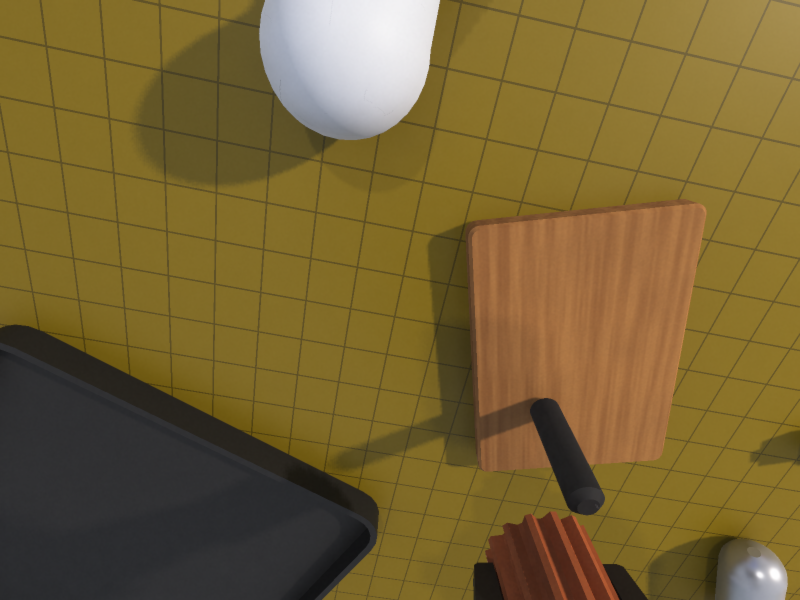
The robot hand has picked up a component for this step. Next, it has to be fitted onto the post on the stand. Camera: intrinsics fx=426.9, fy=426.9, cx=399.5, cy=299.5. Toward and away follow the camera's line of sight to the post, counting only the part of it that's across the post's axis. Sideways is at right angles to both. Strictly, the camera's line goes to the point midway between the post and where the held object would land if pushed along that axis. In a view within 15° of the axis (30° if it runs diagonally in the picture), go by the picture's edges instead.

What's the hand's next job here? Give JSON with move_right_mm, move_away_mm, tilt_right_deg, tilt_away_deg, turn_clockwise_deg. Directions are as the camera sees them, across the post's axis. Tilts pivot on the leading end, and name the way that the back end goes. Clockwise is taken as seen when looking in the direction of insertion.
{"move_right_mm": 14.6, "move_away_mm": -2.3, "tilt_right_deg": -3, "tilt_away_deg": -8, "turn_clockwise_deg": 0}
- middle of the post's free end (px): (588,507)
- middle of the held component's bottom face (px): (535,542)
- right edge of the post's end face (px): (599,504)
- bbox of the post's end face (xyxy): [577, 499, 600, 515]
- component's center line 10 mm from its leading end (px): (551,588)
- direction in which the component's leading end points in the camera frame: [-0.09, -0.50, 0.86]
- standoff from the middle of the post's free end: 3.6 mm
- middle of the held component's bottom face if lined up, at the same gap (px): (594,520)
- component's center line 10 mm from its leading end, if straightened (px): (547,585)
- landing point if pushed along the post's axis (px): (531,529)
